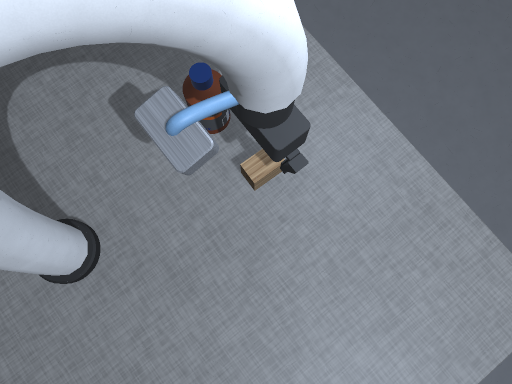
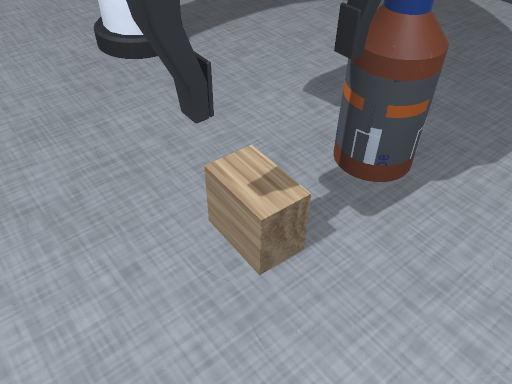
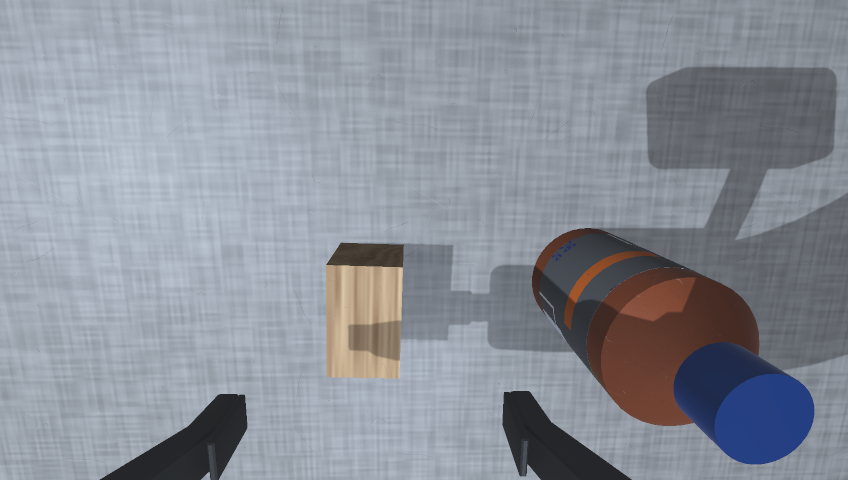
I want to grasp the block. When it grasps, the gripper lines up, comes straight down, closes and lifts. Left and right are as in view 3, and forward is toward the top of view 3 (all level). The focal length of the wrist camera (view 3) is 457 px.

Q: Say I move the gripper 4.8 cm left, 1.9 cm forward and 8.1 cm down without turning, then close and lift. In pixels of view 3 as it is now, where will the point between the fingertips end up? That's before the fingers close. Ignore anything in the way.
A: (287, 281)

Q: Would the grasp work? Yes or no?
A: No

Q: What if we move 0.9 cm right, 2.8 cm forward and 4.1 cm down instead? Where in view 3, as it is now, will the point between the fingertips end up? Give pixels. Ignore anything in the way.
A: (404, 289)
